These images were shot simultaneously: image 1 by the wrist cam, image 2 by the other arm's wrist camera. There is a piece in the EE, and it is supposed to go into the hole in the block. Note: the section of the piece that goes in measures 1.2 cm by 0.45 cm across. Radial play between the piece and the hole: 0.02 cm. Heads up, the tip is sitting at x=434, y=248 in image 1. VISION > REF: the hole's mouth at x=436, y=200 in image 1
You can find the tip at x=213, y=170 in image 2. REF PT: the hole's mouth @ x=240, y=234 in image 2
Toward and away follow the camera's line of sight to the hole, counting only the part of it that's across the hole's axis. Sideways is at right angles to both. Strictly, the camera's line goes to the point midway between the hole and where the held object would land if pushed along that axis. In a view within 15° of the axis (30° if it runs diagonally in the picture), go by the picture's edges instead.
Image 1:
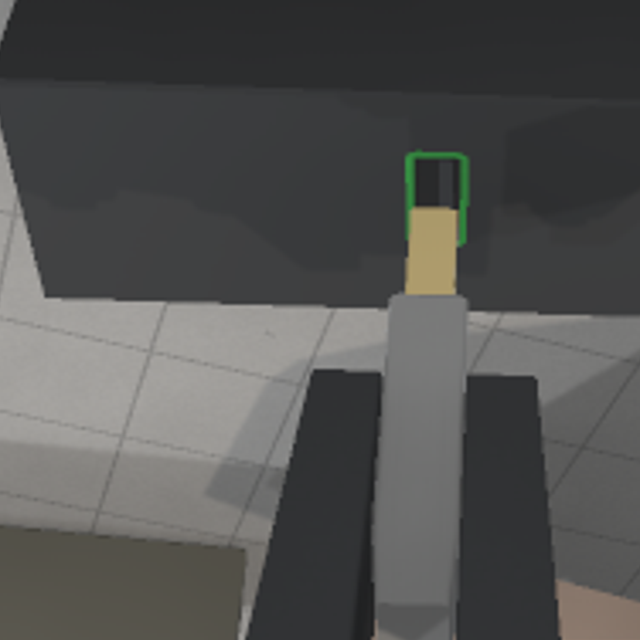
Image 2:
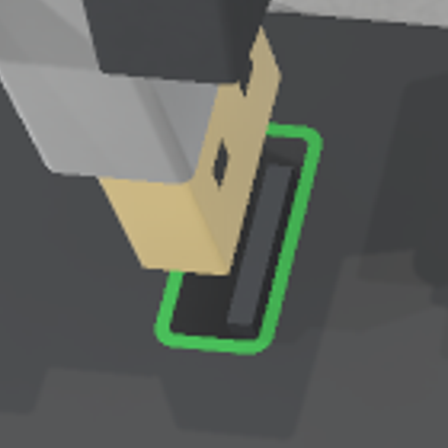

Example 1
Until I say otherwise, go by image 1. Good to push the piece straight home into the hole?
Yes. It's lined up and straight, so guide it straight in.
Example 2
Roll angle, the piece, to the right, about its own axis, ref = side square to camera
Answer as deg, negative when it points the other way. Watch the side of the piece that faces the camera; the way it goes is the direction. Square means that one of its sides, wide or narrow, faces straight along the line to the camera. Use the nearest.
-2
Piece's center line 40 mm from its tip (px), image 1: x=414, y=610
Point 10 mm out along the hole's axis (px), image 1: x=432, y=273
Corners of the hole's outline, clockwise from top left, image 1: x=412, y=156, x=461, y=157, x=459, y=241, x=413, y=240
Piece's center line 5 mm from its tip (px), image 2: x=191, y=120
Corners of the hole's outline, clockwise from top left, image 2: x=222, y=131, x=310, y=139, x=258, y=342, x=167, y=334
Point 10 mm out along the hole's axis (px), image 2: x=198, y=139
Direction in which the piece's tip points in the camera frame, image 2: [-0.01, 0.50, 0.86]
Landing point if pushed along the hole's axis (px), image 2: x=240, y=233
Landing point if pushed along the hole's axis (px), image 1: x=437, y=199
